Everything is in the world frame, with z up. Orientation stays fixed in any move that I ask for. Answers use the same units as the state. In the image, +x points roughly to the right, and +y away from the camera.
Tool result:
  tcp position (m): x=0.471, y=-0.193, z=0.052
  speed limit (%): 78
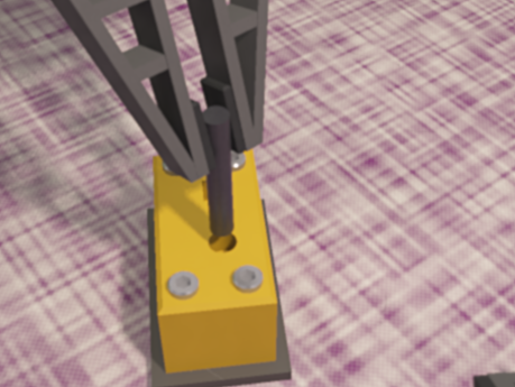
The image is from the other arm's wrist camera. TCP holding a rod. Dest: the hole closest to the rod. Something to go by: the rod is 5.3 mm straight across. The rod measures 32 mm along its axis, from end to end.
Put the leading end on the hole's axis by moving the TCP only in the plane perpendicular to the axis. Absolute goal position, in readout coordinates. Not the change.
x=0.471, y=-0.193, z=0.052
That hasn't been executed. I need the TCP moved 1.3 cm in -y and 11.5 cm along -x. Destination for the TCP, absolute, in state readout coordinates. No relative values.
x=0.356, y=-0.206, z=0.052
